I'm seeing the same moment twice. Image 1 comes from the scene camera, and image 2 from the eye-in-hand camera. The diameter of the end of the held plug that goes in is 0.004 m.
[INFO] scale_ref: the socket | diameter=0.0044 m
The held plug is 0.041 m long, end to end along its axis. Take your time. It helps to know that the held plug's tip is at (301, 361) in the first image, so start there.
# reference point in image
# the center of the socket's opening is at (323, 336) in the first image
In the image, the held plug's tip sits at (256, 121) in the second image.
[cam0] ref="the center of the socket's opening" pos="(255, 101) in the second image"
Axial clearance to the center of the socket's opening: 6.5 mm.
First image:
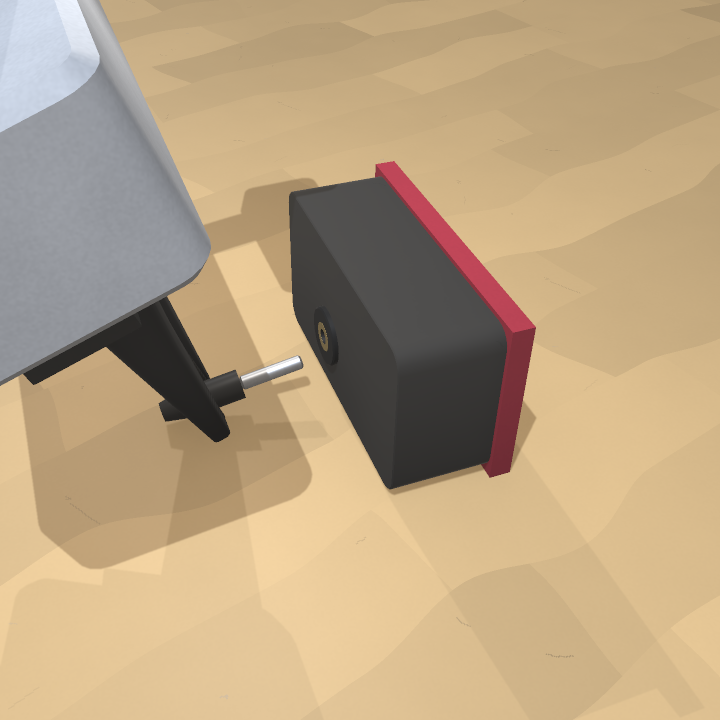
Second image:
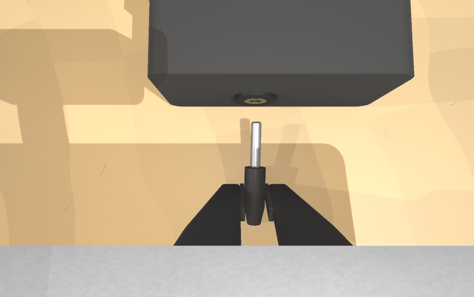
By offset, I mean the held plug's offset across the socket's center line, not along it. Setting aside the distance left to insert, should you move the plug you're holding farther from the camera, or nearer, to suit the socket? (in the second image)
Nearer
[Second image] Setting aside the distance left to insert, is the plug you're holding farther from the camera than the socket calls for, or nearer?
Farther
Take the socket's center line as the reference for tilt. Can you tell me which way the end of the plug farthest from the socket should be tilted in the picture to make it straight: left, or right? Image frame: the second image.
Right
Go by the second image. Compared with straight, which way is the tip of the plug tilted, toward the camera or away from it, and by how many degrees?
Toward the camera, 11°
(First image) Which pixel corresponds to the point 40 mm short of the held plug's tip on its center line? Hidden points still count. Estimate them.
(164, 411)
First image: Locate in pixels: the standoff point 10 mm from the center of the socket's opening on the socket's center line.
(288, 344)
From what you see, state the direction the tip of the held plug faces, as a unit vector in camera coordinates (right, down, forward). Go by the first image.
[0.93, -0.34, 0.14]
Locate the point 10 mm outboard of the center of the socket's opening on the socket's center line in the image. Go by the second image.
(255, 127)
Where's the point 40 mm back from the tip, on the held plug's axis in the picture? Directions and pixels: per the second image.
(253, 222)
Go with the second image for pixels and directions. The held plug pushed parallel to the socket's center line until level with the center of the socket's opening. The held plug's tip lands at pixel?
(256, 105)
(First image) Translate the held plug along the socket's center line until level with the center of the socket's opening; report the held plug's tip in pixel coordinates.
(324, 356)
